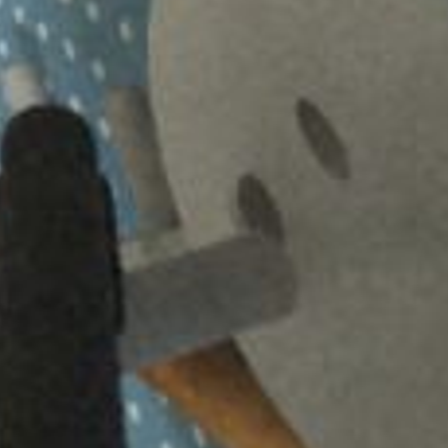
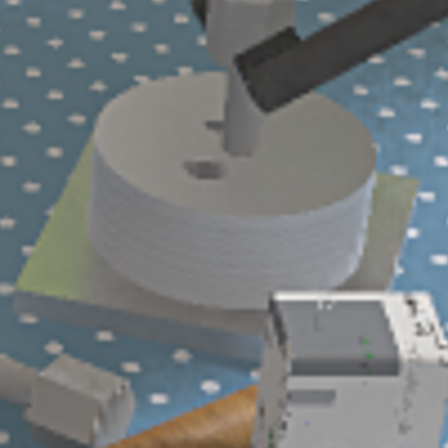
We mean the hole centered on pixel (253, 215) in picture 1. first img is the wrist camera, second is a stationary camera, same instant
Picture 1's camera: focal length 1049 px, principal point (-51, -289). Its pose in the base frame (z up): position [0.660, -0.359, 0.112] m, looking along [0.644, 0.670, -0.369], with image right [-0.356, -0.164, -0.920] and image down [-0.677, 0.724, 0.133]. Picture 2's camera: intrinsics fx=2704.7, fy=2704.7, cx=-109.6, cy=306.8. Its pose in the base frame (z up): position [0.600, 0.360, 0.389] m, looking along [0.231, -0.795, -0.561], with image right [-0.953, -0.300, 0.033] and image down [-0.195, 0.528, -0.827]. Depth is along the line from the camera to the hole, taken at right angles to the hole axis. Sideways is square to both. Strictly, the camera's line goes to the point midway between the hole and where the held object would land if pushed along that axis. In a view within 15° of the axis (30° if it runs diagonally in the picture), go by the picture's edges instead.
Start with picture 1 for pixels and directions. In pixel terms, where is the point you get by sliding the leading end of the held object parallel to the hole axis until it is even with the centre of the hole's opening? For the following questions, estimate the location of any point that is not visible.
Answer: (302, 260)
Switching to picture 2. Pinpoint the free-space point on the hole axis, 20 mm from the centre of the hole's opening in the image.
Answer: (213, 99)
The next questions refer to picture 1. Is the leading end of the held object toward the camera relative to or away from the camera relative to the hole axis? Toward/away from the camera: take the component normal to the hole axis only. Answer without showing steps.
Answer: toward
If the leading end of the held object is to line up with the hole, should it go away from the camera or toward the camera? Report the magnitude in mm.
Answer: away, 6 mm
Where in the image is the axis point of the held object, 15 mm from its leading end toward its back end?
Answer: (169, 306)
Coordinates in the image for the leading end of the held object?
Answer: (276, 270)
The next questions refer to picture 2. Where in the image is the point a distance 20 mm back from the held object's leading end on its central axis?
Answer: (245, 79)
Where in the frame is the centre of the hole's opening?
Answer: (205, 167)
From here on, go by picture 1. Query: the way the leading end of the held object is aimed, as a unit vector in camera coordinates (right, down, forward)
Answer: [0.93, -0.08, 0.37]
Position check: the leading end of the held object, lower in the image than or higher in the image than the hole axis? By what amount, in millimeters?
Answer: lower, 6 mm
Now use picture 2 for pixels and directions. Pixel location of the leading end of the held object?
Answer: (240, 150)
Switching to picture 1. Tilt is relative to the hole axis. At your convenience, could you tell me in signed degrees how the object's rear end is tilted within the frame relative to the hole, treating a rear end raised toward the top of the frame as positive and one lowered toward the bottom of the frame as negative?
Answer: +3°
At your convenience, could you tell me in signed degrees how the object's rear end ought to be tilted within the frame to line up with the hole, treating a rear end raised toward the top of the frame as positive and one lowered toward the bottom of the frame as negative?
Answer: -3°
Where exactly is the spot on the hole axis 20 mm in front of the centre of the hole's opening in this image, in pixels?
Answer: (119, 266)
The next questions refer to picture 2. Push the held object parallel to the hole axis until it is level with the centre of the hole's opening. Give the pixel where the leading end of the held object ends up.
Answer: (238, 163)
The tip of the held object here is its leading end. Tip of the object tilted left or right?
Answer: Right
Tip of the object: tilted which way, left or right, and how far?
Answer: 2° to the right
